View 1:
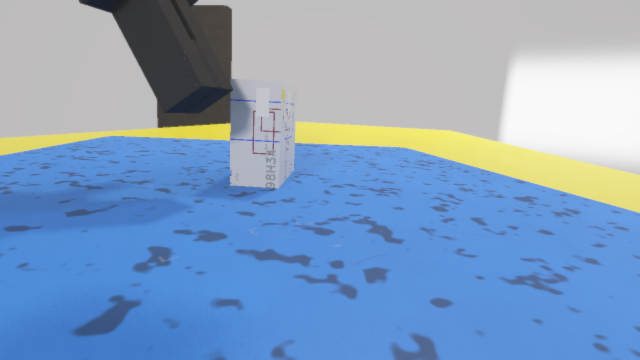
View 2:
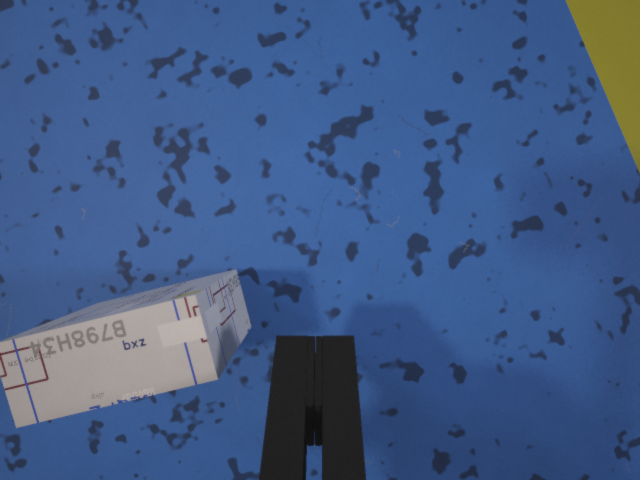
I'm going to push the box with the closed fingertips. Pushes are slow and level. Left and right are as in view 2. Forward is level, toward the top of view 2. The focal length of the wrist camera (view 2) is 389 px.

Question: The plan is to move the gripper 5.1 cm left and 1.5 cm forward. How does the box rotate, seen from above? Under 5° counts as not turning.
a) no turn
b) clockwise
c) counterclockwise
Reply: c

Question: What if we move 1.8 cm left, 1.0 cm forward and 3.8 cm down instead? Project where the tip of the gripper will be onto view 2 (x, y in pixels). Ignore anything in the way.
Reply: [275, 300]

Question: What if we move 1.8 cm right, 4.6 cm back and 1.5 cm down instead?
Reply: [363, 463]
